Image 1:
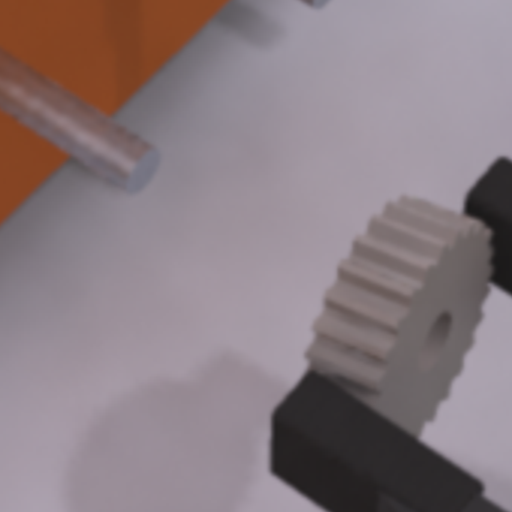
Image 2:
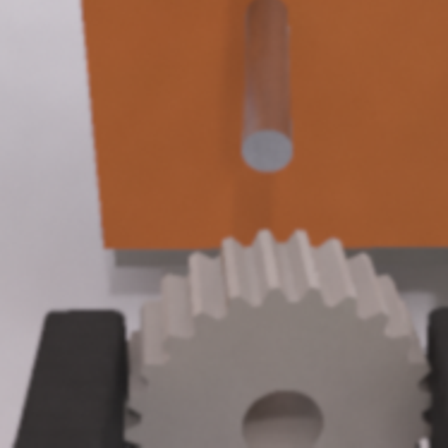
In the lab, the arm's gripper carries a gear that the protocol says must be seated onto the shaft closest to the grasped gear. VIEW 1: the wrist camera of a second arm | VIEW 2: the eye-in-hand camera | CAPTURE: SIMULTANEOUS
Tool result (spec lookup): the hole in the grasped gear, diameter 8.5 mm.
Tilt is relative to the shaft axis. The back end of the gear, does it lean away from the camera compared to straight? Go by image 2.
No
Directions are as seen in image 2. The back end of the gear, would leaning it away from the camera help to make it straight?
Yes
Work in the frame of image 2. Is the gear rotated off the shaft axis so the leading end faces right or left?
left
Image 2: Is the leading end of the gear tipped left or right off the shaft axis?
left
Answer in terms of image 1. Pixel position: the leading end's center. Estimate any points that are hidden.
(365, 313)
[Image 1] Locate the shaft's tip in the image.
(144, 171)
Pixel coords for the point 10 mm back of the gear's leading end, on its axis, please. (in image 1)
(434, 341)
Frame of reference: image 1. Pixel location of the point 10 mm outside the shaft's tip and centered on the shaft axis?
(201, 209)
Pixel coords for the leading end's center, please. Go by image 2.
(271, 358)
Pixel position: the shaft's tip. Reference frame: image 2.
(267, 151)
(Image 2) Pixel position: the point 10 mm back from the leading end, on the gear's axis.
(282, 424)
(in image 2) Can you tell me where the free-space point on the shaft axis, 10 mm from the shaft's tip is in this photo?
(267, 197)
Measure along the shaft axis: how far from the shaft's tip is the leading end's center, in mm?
36.8 mm
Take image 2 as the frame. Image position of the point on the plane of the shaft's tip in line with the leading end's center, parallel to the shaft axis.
(270, 151)
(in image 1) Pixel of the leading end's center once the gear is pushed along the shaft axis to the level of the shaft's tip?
(145, 170)
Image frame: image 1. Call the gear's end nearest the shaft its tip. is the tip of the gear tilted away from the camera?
yes
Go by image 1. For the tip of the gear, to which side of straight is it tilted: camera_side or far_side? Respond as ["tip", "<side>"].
["tip", "far_side"]
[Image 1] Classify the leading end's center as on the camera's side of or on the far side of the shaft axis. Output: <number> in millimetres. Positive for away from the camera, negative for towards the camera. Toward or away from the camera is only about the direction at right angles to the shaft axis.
0.2
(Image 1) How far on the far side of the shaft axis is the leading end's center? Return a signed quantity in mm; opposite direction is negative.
0.2
